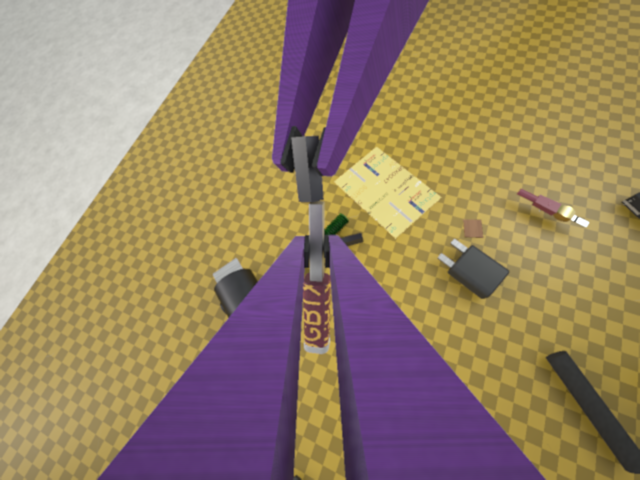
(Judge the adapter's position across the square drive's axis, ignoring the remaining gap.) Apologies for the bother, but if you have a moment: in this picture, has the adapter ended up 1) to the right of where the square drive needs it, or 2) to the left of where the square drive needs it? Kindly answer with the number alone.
2
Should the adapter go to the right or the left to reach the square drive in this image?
The right
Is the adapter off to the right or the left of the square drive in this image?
The left
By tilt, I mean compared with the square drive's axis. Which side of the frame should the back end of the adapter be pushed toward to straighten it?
Right
